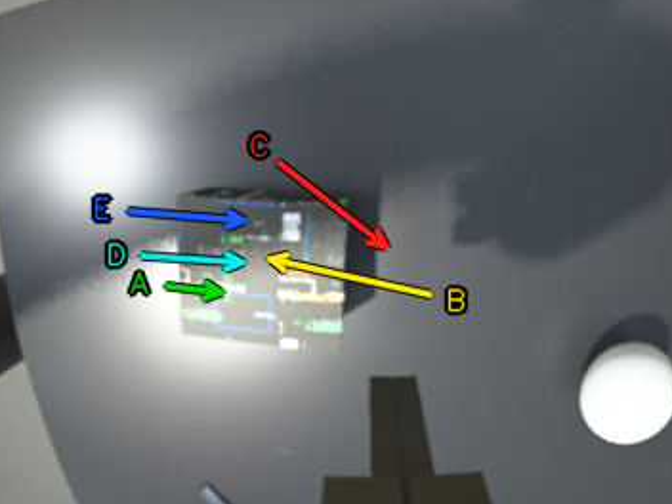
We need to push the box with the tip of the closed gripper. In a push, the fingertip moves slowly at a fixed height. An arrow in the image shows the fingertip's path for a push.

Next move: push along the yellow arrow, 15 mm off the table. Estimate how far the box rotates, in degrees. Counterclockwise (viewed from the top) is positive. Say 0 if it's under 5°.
0
